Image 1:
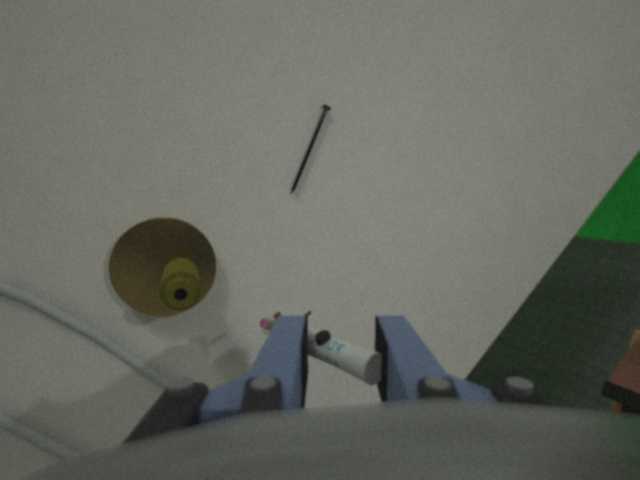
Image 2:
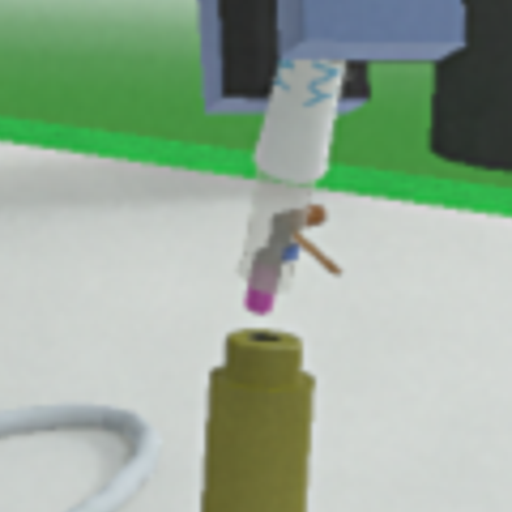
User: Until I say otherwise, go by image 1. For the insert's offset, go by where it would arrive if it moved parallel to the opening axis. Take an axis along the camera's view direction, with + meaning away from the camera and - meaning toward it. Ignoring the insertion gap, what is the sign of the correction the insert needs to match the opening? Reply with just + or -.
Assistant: -

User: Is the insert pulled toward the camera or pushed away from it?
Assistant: pushed

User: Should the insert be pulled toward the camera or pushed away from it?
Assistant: pulled

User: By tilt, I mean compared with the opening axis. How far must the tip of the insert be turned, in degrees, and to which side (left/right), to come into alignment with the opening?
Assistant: 21 degrees, right

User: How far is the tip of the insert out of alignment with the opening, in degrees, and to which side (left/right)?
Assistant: 21 degrees, left

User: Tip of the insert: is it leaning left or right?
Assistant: Left.

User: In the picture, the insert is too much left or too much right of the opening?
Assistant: Too much right

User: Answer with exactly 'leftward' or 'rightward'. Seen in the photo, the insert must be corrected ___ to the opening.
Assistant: leftward

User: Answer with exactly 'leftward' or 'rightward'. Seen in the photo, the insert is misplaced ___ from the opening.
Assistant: rightward
